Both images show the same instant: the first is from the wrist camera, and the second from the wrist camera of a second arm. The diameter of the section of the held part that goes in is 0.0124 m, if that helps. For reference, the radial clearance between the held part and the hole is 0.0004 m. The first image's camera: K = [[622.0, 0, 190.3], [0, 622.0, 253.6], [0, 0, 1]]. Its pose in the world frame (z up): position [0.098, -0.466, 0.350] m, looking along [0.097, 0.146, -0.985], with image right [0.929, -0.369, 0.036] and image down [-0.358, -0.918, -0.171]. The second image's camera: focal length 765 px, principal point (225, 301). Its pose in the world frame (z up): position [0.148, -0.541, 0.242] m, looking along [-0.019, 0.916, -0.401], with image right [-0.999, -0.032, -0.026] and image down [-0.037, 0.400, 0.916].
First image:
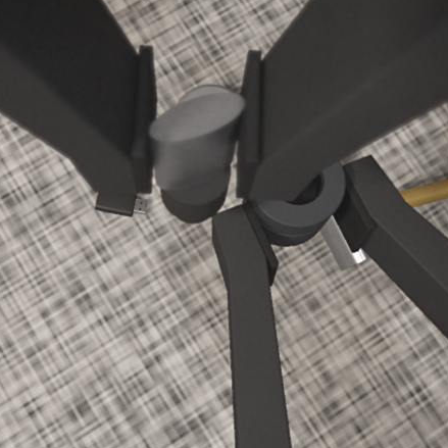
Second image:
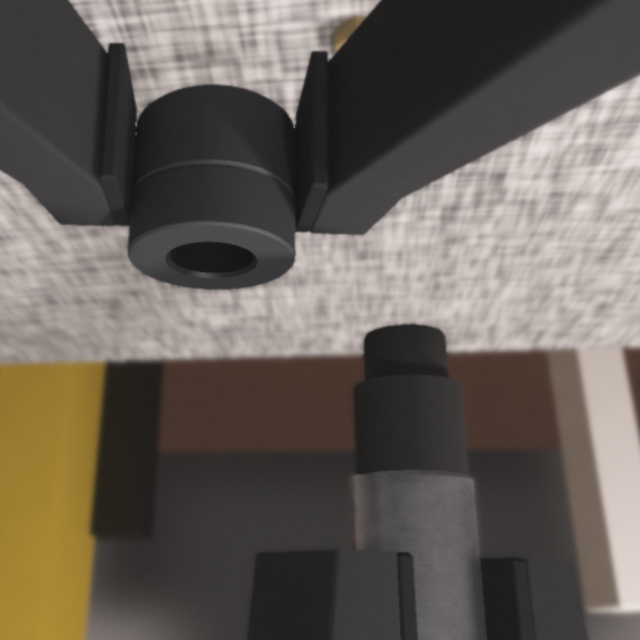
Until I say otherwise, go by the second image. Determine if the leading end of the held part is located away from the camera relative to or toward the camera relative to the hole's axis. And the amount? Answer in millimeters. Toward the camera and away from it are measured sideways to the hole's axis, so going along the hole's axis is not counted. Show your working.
The second image: tip at (403, 335), hole at (211, 260)
The first image: tip at (193, 200), hole at (297, 179)
Let g be the gap along the axis, d the offset away from the second image's camera, and s the offset to the right in the second image
s ≈ 29.4 mm
In the second image it looks 10.5 mm out along the axis: 0.92 g + 0.39 d - 0.05 s = 10.5
In the first image it looks -20.7 mm across the axis (right is positive): -0.84 d - 0.54 s = -20.7
Solving: g = 10.6 mm, d = 5.7 mm
So: 5.7 mm away

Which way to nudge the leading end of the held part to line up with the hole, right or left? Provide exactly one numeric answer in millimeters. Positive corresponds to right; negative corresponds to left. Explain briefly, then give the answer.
Tip at (403, 335), hole at (211, 260)
Gap along the axis ≈ 10.7 mm
Pushed straight in, it lands at (400, 271)
Its miss has a component of 188.4 px right
Scale that way ≈ 6.4 px/mm
Offset = 188.4 / 6.4 = 29.4 mm
So: -29.4
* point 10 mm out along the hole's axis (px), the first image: (304, 166)
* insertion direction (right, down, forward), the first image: [-0.01, 0.23, 0.97]
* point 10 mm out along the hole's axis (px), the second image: (209, 321)
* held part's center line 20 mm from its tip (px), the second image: (411, 467)
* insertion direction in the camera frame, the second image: [0.02, -0.94, 0.34]
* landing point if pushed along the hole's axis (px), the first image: (192, 213)

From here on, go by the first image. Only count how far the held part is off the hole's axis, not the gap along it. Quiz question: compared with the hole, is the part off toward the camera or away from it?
Toward it
